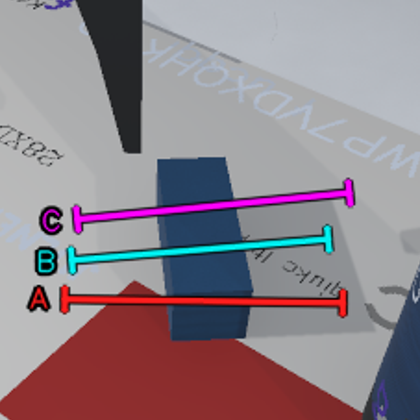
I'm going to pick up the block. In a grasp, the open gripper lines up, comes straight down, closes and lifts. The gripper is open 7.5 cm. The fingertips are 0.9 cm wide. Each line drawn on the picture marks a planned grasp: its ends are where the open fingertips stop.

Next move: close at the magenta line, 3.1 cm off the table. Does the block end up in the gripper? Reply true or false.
false
